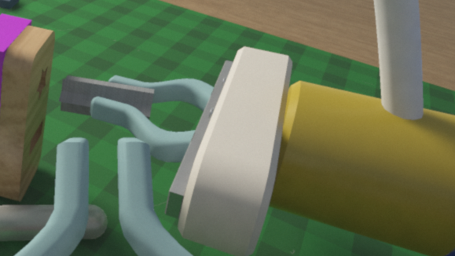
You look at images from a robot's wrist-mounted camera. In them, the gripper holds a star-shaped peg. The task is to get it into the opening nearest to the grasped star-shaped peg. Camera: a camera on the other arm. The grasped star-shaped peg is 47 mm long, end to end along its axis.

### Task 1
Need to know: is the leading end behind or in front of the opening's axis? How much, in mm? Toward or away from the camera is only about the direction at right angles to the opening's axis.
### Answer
Unclear from this view: probably between 5.0 mm in front and 6.0 mm behind. A closer look or another angle would help.
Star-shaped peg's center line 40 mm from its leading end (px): (138, 104)
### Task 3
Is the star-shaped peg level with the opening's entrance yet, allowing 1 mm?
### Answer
No
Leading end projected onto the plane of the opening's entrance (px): (41, 87)
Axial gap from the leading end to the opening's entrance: 11.7 mm
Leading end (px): (63, 92)
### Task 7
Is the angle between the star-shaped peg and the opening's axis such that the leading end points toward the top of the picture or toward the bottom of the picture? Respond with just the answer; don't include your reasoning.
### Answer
Down
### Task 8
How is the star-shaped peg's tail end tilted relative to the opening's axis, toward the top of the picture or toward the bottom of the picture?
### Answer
Up
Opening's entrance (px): (42, 82)
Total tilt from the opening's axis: 4°
